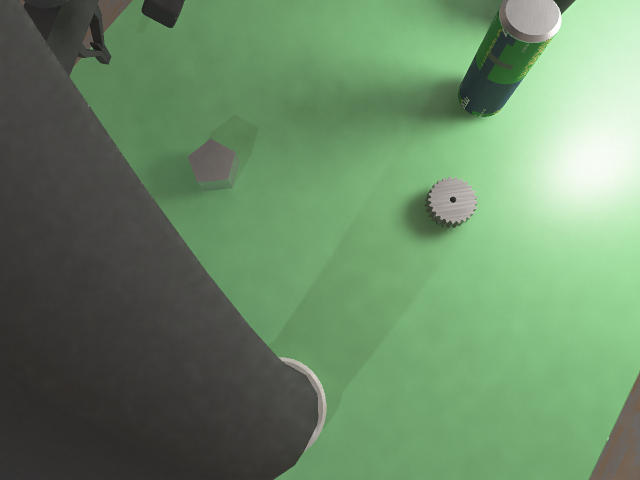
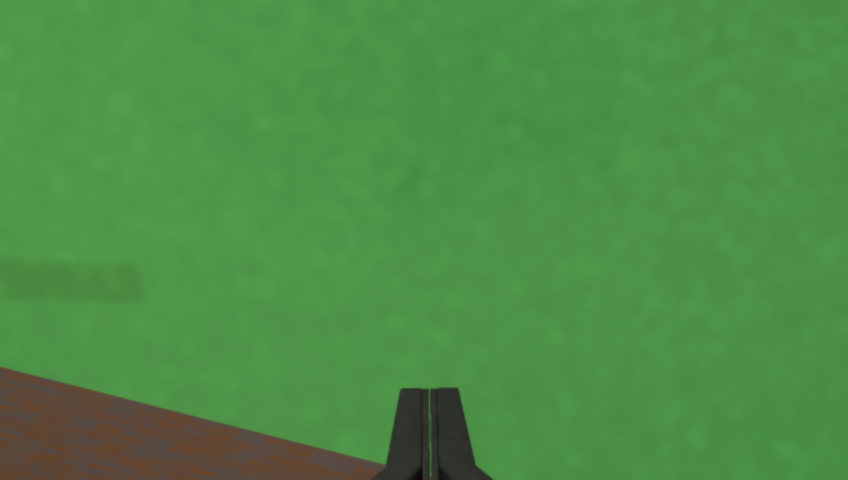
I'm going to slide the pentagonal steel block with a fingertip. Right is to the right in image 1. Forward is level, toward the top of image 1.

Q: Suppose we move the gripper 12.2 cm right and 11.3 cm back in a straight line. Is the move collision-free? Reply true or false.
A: true
